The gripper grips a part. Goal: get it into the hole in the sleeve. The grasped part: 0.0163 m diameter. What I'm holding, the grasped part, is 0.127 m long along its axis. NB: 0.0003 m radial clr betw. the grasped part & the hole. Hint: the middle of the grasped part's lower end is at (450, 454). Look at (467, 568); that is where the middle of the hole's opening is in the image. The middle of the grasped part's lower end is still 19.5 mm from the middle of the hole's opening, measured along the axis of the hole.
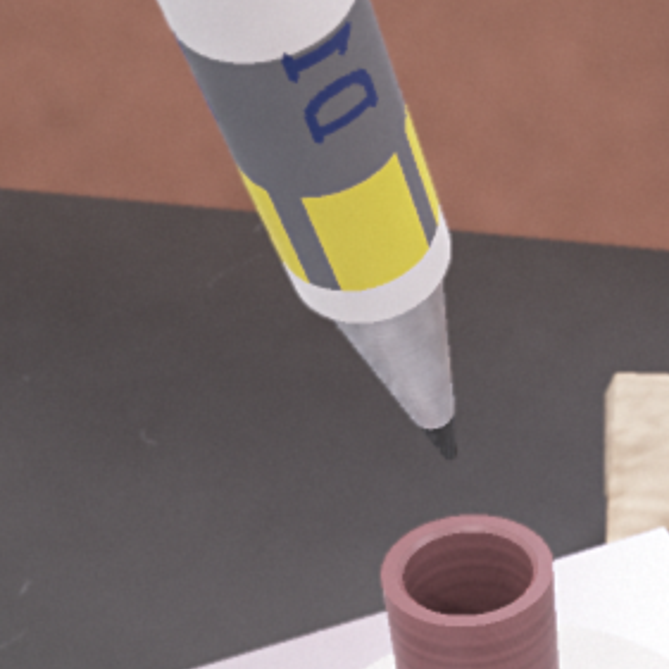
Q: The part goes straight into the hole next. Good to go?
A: Not yet. Tilt the part's top 9° right and 19° away from the camera, pivoting on its leading end. Move the part 0.6 mm right and 1.6 mm away from the camera. Then guide it straight in.
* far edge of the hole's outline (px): (463, 528)
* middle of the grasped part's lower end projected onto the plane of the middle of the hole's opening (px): (464, 577)
